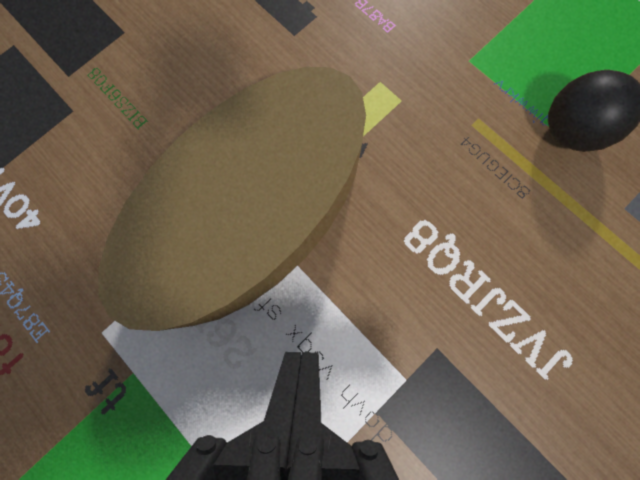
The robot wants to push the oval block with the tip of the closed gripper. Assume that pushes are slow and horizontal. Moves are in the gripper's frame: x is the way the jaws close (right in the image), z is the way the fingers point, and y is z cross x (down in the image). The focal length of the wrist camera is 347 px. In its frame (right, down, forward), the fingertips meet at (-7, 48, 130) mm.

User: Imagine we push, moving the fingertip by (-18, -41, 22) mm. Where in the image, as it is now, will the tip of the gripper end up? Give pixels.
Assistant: (260, 246)

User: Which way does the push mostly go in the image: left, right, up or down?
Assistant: up

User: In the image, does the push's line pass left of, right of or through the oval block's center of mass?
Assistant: Through it

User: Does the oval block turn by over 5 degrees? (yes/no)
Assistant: no

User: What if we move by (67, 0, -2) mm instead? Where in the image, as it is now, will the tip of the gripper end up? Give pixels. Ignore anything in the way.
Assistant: (486, 377)

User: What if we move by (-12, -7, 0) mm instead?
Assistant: (269, 352)
